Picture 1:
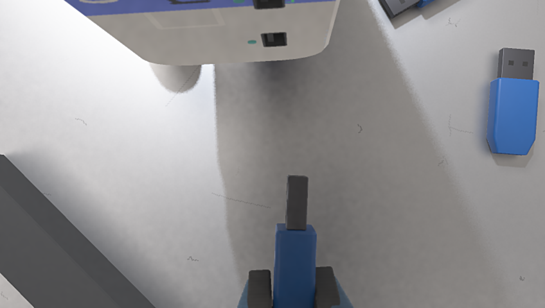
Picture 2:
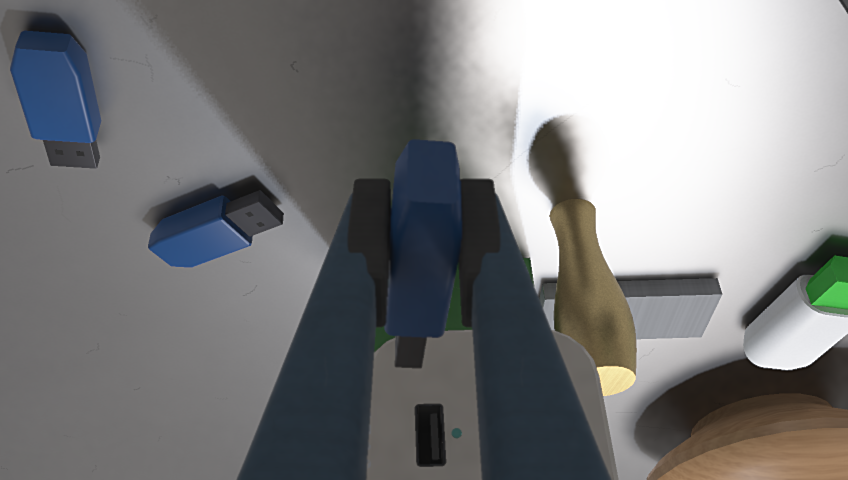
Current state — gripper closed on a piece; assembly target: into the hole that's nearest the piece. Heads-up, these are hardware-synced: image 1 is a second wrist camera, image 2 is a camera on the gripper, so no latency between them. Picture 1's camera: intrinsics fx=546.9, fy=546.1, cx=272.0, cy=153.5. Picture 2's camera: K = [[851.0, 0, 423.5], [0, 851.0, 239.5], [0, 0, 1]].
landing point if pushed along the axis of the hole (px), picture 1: (290, 41)
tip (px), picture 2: (408, 337)
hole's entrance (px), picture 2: (430, 434)
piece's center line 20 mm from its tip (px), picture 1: (293, 261)
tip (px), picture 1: (297, 175)
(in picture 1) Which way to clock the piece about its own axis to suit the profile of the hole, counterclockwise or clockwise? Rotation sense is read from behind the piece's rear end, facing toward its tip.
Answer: counterclockwise
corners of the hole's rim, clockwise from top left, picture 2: (416, 406), (440, 405), (443, 463), (418, 464)
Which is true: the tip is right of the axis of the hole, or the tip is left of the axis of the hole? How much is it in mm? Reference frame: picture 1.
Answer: 3.7 mm right
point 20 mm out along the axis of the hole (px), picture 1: (278, 126)
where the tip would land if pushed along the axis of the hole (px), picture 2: (410, 422)
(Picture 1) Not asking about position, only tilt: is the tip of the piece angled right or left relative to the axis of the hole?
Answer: right
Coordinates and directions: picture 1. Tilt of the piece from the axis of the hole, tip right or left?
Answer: right
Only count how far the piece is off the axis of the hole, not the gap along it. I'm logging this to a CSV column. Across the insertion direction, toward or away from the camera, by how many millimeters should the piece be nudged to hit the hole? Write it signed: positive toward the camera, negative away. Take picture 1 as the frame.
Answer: 2.6
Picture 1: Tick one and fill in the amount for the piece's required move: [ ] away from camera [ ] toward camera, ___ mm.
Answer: Toward camera, 2.6 mm
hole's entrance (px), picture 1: (274, 39)
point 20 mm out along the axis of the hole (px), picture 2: (430, 384)
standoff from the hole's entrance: 31.6 mm
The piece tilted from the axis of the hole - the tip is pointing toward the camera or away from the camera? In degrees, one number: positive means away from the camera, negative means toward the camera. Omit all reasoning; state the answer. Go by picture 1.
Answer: -1
